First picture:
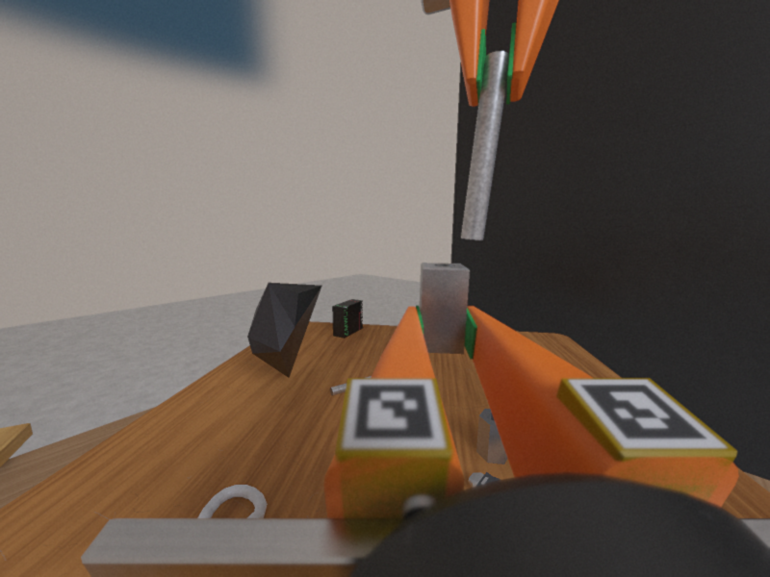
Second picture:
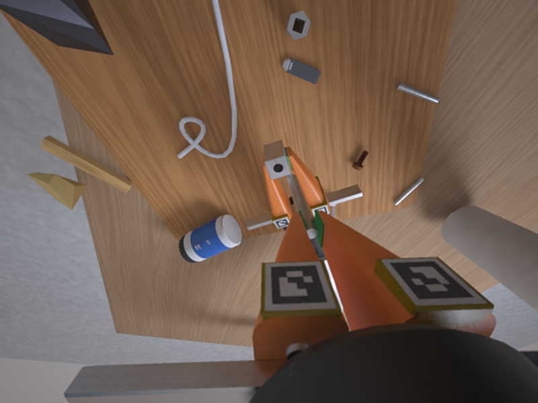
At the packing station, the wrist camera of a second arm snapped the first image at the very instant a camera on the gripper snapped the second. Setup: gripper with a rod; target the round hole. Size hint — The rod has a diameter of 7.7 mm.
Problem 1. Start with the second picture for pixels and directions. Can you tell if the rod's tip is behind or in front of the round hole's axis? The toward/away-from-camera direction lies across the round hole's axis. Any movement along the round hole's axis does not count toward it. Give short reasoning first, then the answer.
The second picture: tip at (292, 178), round hole at (278, 168)
The first picture: tip at (471, 239), round hole at (444, 265)
Let g be the gap along the axis, d the offset away from the second picture's camera, and s the offset to the right in the second picture
s ≈ 9.1 mm
In the second picture it looks 8.8 mm out along the axis: 0.49 g + 0.87 d - 0.05 s = 8.8
In the first picture it looks 9.7 mm out along the axis: 0.99 g - 0.11 d = 9.7
Solving: g = 10.3 mm, d = 4.8 mm
Final answer: Behind
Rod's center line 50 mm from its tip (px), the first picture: (494, 82)
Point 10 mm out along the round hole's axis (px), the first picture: (446, 239)
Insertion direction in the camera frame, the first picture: [-0.02, 0.98, 0.19]
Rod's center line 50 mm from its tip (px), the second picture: (307, 224)
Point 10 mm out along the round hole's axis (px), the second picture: (279, 174)
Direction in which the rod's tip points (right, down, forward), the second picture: [-0.09, -0.61, 0.79]
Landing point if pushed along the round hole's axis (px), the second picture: (290, 171)
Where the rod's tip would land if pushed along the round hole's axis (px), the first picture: (470, 267)
